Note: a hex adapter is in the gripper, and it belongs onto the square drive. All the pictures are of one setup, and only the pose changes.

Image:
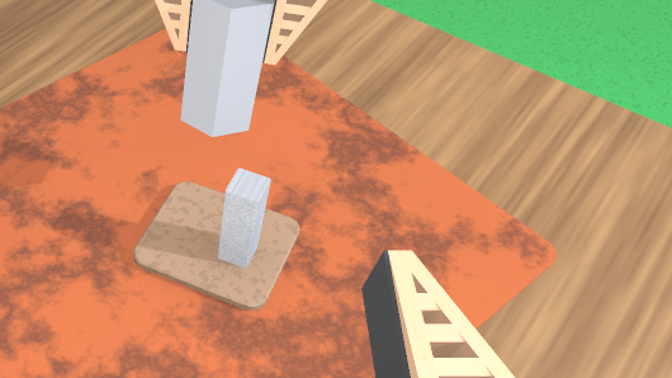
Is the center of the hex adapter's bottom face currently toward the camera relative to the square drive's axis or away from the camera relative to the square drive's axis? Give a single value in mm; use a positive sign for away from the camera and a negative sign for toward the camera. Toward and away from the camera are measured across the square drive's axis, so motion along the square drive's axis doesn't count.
25.1
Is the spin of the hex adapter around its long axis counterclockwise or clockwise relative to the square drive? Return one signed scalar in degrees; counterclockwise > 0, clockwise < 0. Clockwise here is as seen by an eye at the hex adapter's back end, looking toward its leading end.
16
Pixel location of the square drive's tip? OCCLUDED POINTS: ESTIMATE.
[248, 184]

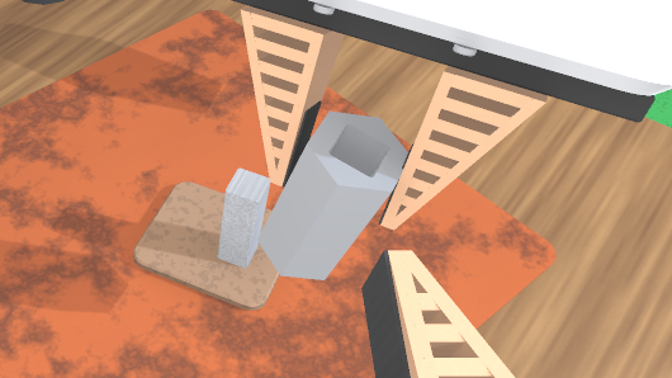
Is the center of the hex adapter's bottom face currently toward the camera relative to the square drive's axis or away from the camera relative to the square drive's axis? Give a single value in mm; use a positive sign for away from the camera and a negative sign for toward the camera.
-26.2
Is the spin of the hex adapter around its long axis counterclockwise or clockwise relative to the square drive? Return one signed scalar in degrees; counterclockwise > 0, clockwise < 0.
-5
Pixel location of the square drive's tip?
[248, 184]

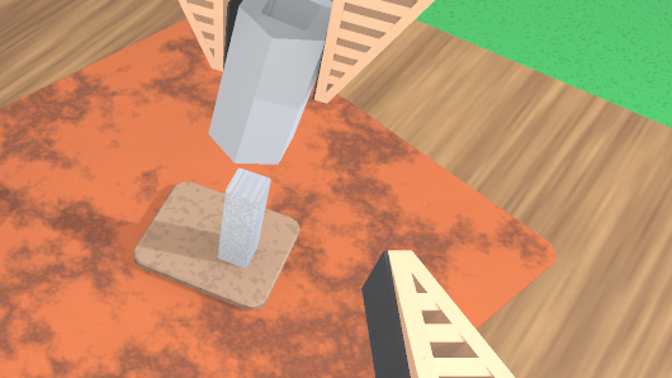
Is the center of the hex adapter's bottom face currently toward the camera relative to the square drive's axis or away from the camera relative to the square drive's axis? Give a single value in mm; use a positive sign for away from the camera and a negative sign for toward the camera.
0.6
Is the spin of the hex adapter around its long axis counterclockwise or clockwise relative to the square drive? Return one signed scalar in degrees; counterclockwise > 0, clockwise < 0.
0
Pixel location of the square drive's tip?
[248, 184]

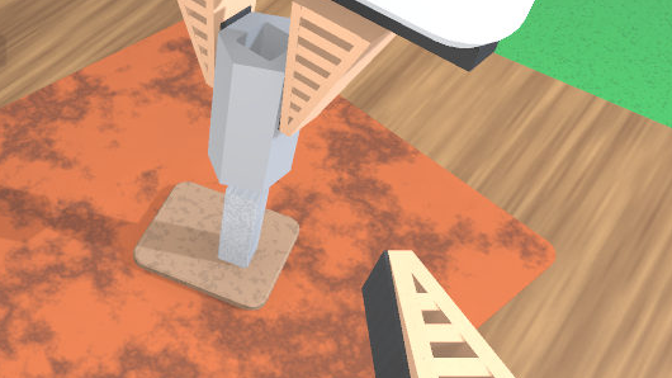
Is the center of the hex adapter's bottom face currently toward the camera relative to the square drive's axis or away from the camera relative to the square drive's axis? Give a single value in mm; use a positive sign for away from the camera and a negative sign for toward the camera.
-1.1
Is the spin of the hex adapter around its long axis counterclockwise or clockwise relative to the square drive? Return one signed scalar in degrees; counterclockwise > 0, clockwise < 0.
-20
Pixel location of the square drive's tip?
[248, 184]

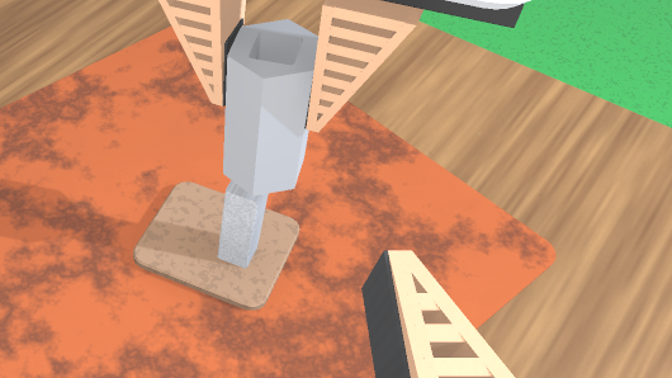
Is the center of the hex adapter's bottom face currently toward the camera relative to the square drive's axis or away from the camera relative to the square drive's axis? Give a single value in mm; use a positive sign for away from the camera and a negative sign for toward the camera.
1.0
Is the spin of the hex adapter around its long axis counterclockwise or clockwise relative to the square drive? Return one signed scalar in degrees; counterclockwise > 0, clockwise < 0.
7
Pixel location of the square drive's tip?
[248, 184]

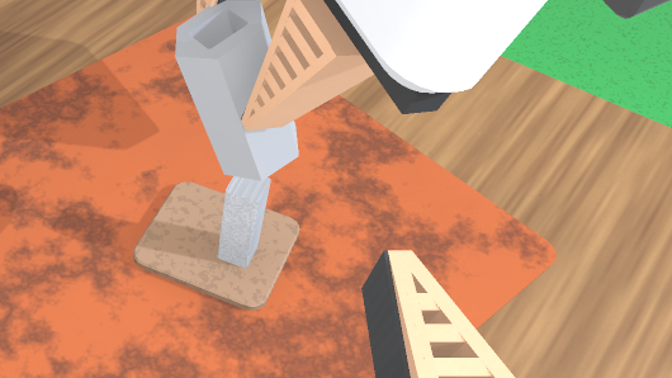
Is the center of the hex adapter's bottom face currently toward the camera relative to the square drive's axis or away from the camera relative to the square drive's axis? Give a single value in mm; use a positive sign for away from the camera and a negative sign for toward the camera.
-1.4
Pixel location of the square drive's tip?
[248, 184]
